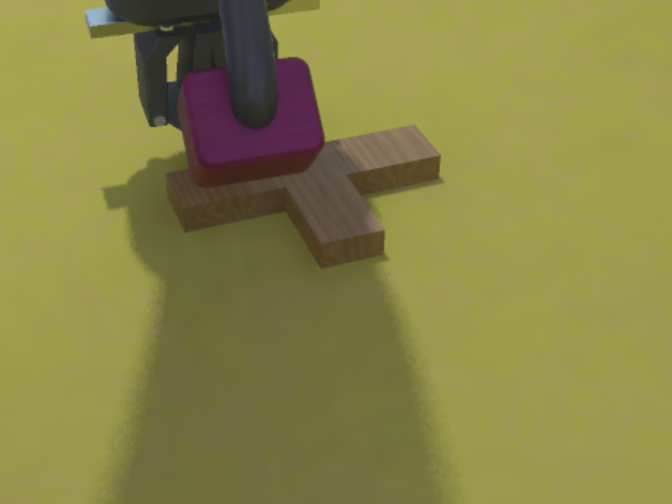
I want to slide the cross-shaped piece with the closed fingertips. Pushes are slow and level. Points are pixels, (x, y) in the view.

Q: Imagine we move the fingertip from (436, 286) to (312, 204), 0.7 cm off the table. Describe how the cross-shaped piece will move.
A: It slides, and turns clockwise by about 15° (seen from above).

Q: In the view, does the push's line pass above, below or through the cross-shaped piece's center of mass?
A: Below it
